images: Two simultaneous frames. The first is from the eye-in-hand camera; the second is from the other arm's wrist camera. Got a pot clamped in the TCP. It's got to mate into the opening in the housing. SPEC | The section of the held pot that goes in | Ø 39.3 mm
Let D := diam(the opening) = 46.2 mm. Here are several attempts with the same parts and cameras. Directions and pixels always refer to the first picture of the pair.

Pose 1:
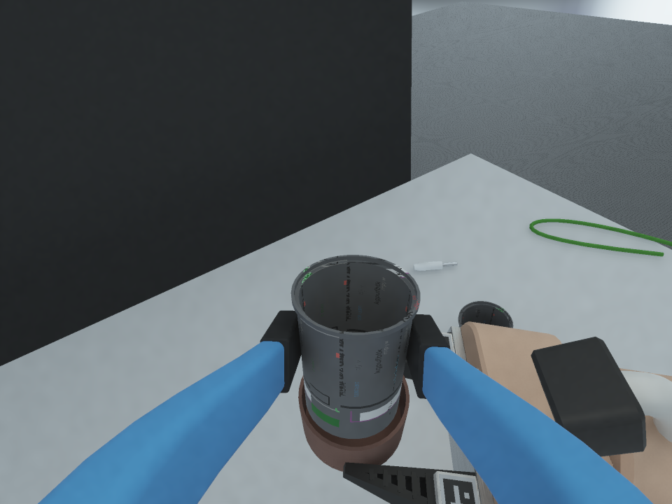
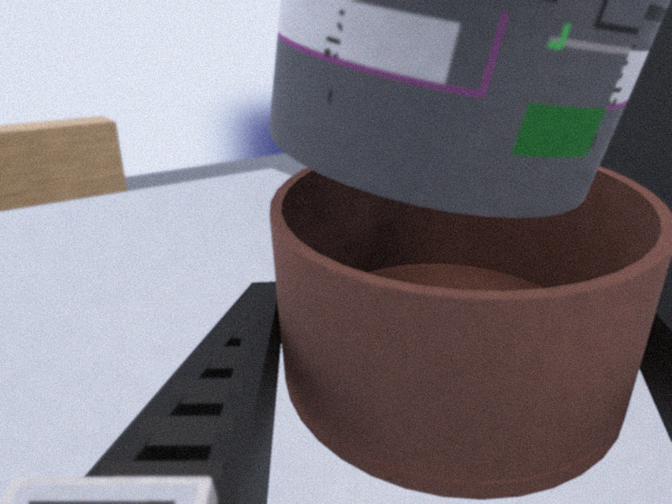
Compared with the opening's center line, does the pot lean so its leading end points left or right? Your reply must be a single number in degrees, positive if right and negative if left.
0
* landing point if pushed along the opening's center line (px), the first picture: (351, 402)
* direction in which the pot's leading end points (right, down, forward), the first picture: [0.00, 0.85, 0.53]

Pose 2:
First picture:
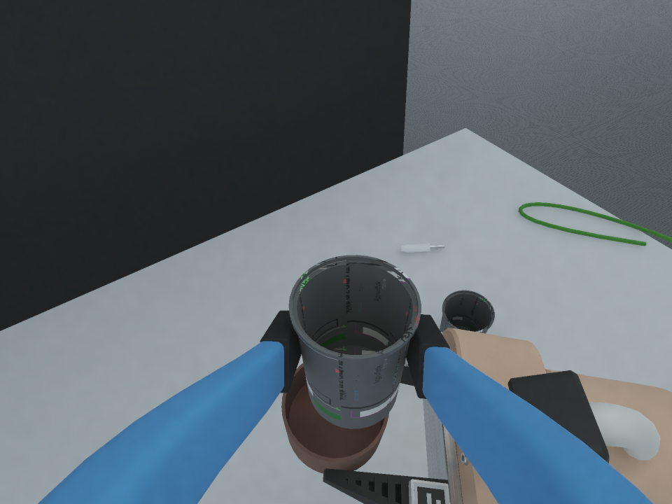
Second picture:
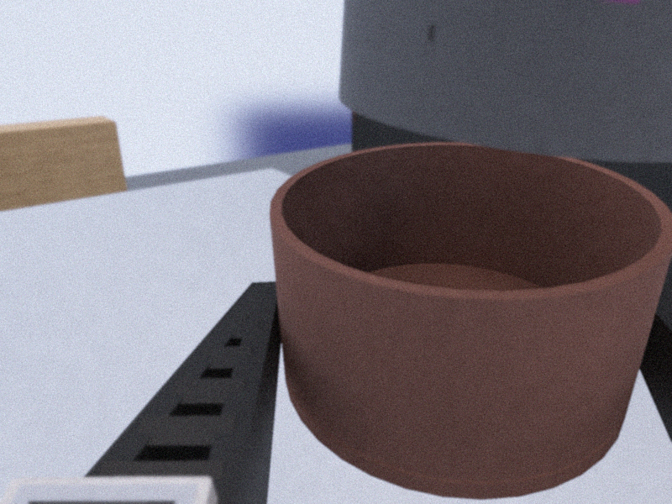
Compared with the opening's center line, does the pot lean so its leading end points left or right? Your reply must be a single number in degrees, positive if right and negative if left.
3
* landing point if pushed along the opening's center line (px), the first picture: (351, 393)
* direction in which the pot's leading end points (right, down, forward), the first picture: [0.02, 0.73, 0.68]

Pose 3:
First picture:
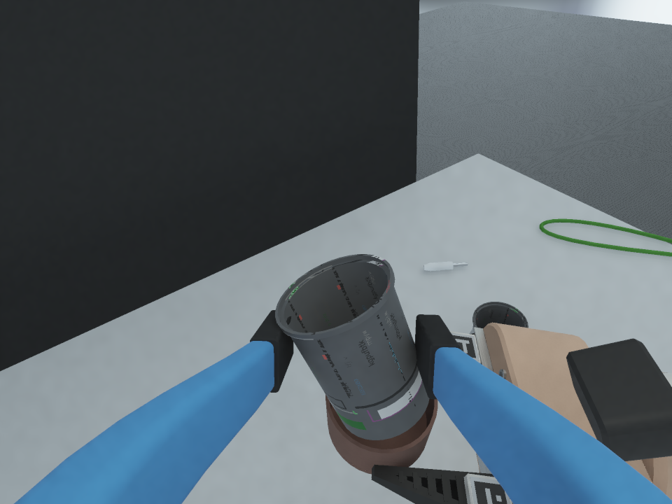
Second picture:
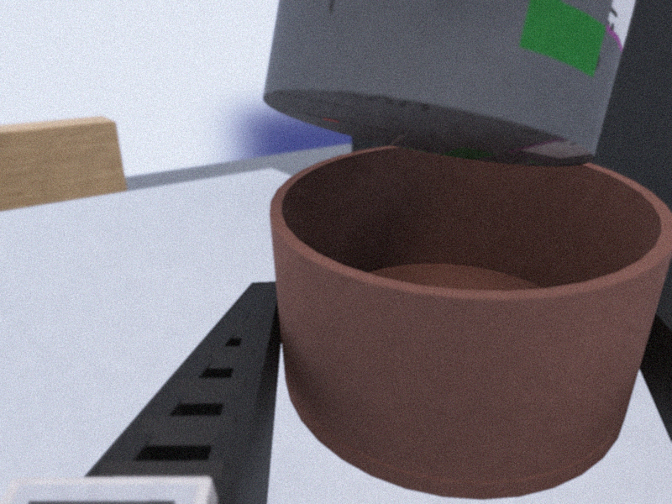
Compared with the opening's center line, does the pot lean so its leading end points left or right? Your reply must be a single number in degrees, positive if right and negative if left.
23
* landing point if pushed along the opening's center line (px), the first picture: (381, 405)
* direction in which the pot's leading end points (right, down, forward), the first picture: [0.37, 0.82, 0.43]
